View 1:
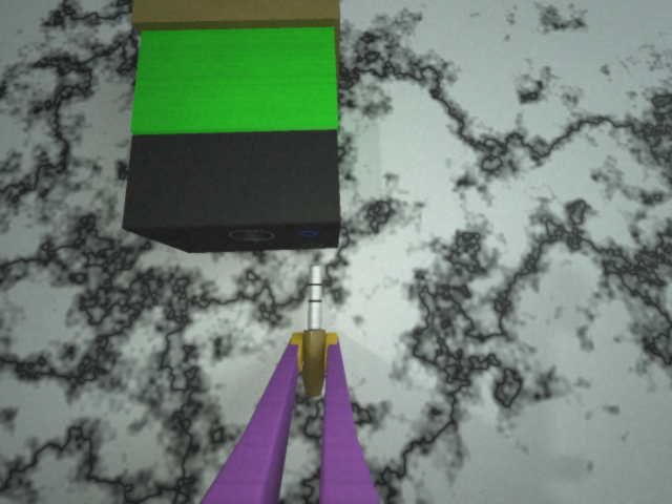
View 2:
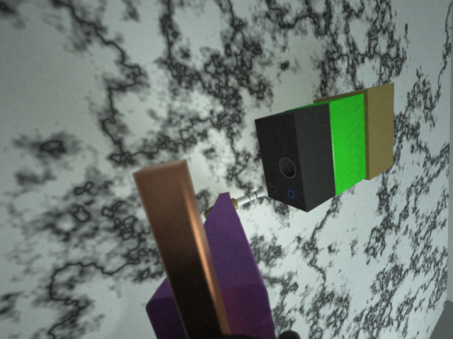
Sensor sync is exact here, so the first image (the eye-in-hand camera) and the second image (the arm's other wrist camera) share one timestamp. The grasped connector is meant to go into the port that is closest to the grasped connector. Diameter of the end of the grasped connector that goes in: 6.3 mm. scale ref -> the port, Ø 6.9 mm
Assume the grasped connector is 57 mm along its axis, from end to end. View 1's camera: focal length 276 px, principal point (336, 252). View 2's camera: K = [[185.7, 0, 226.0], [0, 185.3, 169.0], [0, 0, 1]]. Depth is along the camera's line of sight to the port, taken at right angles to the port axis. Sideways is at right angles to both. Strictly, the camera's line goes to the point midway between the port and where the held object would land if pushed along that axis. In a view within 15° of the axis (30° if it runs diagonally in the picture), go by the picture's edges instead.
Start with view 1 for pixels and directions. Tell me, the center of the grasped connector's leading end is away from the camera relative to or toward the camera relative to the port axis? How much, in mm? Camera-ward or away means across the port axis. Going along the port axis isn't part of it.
Away, 2.4 mm
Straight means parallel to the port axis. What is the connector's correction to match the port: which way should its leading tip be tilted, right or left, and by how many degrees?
Left, 2.2 degrees
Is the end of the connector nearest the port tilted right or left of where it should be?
right
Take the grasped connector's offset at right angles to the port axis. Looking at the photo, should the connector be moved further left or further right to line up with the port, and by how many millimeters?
Further left, 1.1 mm
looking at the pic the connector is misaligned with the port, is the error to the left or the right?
to the right
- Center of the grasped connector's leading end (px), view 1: (315, 264)
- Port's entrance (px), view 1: (312, 245)
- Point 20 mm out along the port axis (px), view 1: (313, 288)
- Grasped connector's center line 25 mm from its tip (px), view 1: (314, 318)
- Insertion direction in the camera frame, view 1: [-0.04, -0.98, 0.19]
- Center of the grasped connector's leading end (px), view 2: (262, 191)
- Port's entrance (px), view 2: (272, 187)
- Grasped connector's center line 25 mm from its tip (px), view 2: (240, 201)
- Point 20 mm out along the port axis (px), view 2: (254, 196)
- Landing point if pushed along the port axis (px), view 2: (270, 188)
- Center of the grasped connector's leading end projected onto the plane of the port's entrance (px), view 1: (315, 246)
